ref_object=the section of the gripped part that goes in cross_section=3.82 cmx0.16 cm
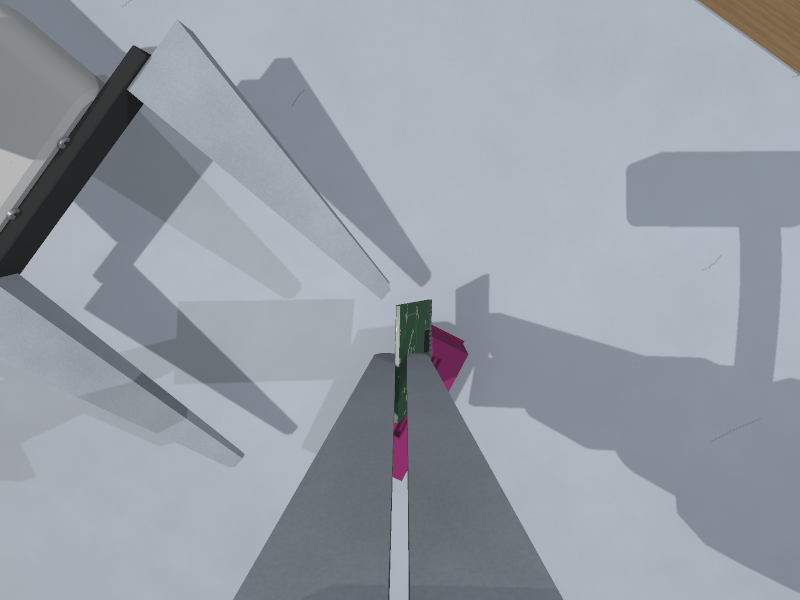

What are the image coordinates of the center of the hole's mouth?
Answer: (415, 398)

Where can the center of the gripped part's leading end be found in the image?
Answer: (429, 344)

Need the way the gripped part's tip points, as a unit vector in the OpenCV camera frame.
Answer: [0.25, -0.04, 0.97]

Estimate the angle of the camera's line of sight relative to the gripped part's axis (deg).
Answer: 12°

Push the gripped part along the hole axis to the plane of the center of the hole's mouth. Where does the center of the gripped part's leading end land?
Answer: (428, 341)

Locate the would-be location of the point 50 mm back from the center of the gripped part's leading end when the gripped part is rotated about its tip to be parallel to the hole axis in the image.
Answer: (437, 378)

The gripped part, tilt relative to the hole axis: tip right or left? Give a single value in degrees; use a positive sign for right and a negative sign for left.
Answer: 12

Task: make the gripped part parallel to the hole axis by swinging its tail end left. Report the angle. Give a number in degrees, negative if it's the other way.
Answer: -12

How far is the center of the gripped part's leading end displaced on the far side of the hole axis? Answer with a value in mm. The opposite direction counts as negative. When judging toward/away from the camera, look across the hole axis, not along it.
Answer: -24.4

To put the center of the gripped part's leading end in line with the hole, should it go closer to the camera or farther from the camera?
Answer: farther

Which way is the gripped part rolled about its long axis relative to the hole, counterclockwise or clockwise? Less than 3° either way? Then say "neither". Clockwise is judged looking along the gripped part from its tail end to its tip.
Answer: counterclockwise

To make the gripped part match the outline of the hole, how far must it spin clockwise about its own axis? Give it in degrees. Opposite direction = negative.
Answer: 26

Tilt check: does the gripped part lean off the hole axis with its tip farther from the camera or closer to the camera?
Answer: farther

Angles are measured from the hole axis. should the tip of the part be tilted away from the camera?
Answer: no
